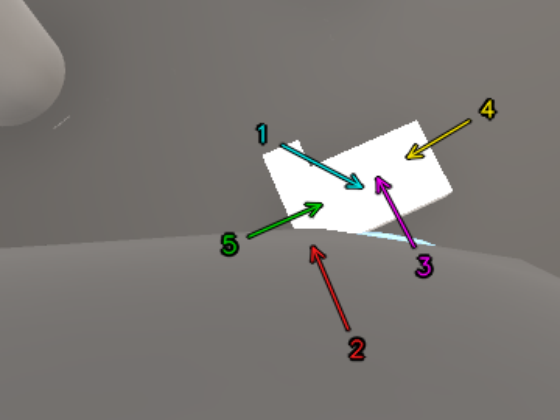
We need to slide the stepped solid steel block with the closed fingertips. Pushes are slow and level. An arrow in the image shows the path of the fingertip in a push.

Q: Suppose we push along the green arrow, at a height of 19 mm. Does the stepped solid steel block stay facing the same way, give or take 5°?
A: Yes.
